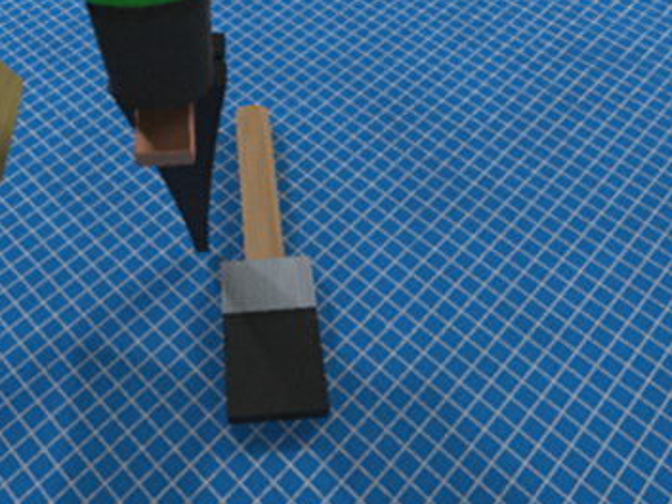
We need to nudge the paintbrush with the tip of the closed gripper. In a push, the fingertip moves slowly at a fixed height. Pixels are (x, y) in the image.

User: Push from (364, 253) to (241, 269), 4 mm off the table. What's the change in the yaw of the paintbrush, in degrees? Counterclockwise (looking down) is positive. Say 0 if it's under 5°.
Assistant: 0
